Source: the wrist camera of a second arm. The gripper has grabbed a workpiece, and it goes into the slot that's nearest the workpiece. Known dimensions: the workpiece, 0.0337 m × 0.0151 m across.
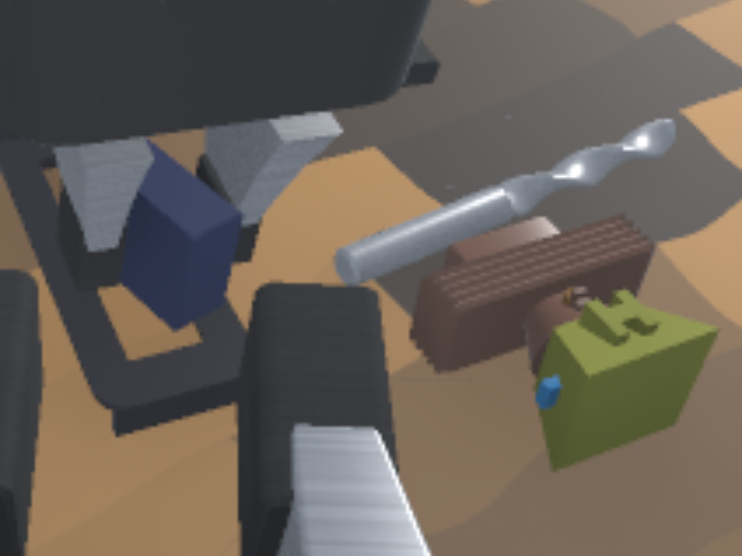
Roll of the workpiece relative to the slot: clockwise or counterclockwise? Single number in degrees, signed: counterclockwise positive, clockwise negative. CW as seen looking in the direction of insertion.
+22
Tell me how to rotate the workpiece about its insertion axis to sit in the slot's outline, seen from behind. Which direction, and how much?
Clockwise, 22 degrees
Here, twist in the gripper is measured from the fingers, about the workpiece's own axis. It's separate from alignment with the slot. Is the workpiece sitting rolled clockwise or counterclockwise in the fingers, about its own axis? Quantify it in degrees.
22° counterclockwise
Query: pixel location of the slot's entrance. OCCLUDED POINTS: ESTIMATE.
(140, 296)
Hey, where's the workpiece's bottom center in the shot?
(150, 276)
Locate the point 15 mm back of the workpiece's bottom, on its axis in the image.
(158, 229)
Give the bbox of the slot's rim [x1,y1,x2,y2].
[81, 238, 205, 361]
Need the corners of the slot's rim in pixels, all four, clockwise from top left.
(81, 255), (151, 238), (205, 340), (129, 361)
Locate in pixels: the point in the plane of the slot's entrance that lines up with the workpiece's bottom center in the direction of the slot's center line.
(150, 299)
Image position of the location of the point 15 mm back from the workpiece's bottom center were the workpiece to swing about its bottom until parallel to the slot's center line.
(150, 228)
